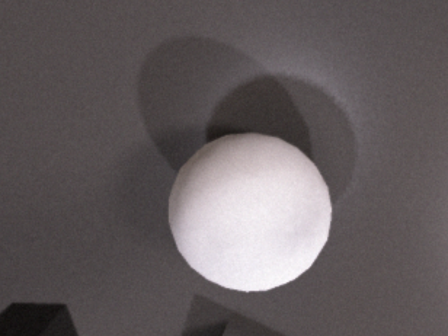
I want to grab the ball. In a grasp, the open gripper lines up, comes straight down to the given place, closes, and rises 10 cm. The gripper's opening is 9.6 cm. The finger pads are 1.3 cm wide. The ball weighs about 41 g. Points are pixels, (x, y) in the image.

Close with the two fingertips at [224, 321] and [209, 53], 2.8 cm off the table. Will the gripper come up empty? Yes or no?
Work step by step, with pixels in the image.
Way in: clear.
The fingers overlap it by 2.3 cm from their tips.
Width at the pads: 4.8 cm
Once gripped, the pads press on it about 15° from head-on.
Weight: about 41 g
Center of mass: [252, 212], 1.0 cm horizontally from the middle of where it's gripped
The pads can hold that.
Answer: No
